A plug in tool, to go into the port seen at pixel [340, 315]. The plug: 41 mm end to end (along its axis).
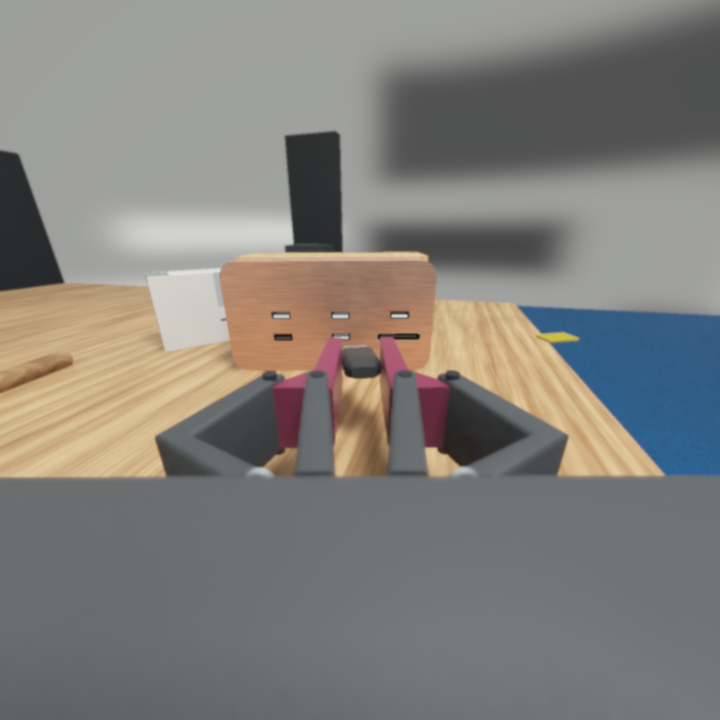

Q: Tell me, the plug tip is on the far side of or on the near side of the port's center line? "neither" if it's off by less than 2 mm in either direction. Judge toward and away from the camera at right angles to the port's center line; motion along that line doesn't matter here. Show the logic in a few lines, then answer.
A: Tip at (355, 349), port at (340, 315)
Gap along the axis ≈ 39.5 mm
Pushed straight in, it lands at (356, 328)
Its miss has a component of 10.9 px to the far side
Scale that way ≈ 1.48 px/mm
Offset = 10.9 / 1.48 = 7.4 mm
=> far side
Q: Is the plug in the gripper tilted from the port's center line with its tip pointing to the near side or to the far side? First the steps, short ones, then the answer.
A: Tip at (355, 349)
30 mm back along its center line: (361, 365)
If it were straight, that would be at (354, 372)
The difference has a component of 7.5 px to the near side
At about 2.03 px/mm, that's 7.5 / 2.03 = 3.7 mm
Its back end leans asin(3.7 / 30) = 7° that way, so its tip points to the far side
=> far side
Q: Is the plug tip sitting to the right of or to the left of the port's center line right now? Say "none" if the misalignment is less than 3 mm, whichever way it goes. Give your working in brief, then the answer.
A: Tip at (355, 349), port at (340, 315)
Gap along the axis ≈ 39.5 mm
Pushed straight in, it lands at (356, 328)
Its miss has a component of 17.5 px right
Scale that way ≈ 1.53 px/mm
Offset = 17.5 / 1.53 = 11.4 mm
=> right
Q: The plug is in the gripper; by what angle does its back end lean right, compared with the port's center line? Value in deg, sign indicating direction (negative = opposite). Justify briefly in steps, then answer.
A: Tip at (355, 349)
30 mm back along its center line: (361, 365)
If it were straight, that would be at (354, 372)
The difference has a component of 6.3 px right
At about 2.22 px/mm, that's 6.3 / 2.22 = 2.8 mm
Its back end leans asin(2.8 / 30) = 5° that way, so its tip points left
=> 5
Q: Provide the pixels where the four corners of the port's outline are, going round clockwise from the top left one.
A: (330, 311), (349, 311), (350, 319), (330, 319)
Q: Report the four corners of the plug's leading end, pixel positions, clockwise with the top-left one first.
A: (343, 345), (366, 344), (366, 352), (344, 353)
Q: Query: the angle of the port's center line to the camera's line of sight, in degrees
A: 15°
